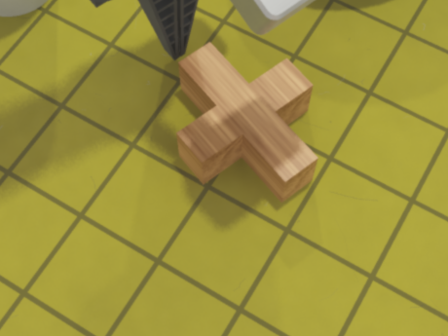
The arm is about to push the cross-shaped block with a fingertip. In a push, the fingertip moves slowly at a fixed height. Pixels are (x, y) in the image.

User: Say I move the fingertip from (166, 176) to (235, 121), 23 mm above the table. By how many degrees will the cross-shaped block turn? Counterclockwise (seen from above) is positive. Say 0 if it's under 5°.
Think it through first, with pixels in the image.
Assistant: In the image, it goes mostly right.
The center of mass is at (245, 121). Projected to the push's height, it's at (245, 114).
The push's line passes through the center of mass.
Pushing right, through the center of mass, slides it with almost no turn.
Answer: 0
